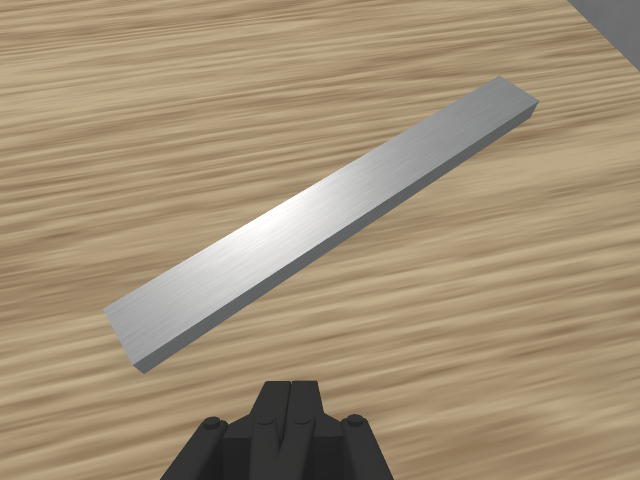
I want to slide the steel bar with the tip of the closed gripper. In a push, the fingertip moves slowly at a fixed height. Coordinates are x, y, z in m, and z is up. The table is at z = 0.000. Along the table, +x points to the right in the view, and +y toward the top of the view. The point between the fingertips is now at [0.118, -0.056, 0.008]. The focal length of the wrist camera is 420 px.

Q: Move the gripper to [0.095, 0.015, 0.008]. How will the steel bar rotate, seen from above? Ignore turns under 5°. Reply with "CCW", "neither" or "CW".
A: CW
